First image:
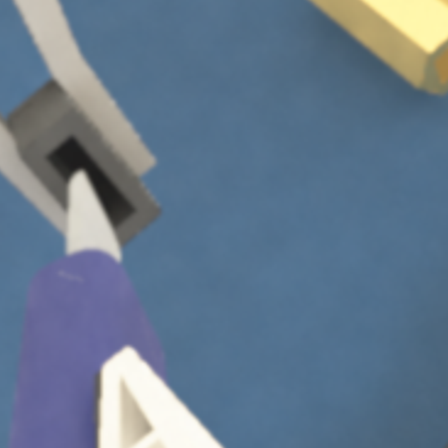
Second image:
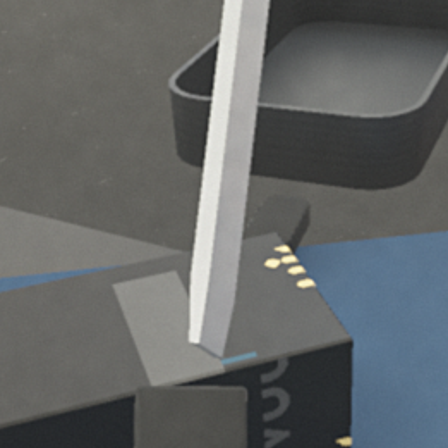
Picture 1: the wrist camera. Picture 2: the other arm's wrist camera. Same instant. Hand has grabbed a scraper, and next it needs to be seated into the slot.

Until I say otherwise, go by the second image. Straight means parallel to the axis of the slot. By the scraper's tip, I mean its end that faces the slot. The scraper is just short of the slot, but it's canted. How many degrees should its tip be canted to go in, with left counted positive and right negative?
-6°

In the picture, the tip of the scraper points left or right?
left

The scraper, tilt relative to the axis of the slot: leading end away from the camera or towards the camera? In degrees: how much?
1 degree away

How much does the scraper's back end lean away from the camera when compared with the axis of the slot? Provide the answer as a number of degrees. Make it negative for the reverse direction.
-1

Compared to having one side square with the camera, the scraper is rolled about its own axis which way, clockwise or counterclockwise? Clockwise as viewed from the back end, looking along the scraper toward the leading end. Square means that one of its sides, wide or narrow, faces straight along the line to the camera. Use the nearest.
clockwise

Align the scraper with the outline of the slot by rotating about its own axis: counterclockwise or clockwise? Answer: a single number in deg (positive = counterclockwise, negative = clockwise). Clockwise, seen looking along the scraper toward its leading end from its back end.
14

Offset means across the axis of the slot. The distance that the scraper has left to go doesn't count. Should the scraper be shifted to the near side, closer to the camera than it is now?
Yes
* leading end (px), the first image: (94,203)
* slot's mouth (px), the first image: (91,183)
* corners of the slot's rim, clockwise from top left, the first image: (44,157), (72,133), (137,210), (109,233)
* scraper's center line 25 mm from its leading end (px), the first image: (95,242)
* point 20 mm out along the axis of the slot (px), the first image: (102,204)
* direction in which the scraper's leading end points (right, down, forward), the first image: [0.00, -0.19, 0.98]
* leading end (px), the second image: (206,350)
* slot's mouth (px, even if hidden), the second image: (194,397)
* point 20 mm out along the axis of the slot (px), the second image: (196,244)
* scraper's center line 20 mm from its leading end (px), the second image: (224,202)
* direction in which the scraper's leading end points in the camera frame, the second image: [-0.11, 0.99, -0.12]
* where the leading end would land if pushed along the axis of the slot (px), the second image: (206,398)
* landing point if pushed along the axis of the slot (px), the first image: (91,196)
